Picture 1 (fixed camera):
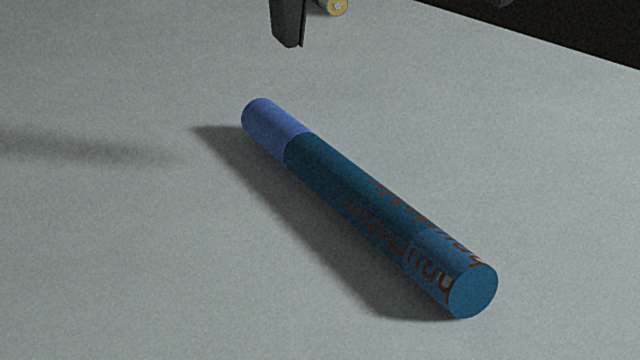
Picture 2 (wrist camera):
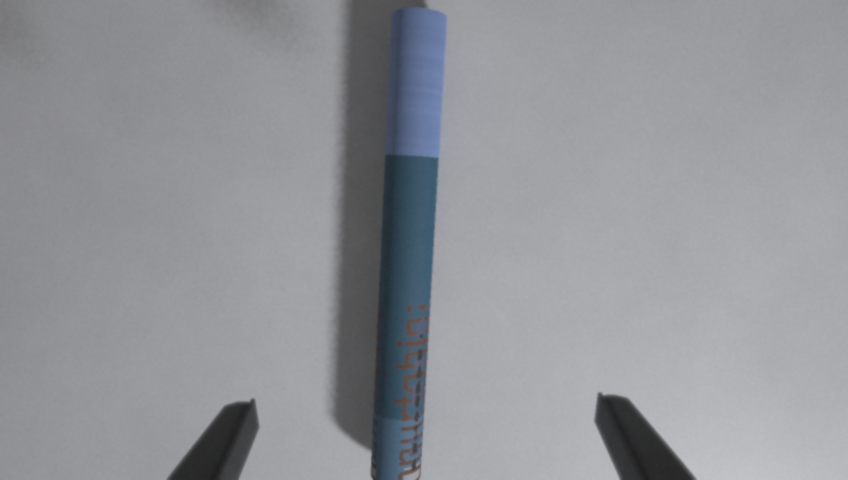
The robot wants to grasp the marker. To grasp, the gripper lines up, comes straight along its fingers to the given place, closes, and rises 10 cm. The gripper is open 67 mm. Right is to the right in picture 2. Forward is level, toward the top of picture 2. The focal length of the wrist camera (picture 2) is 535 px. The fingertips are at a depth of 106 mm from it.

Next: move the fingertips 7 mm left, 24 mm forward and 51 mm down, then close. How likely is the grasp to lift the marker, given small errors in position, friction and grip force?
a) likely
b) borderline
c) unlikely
c
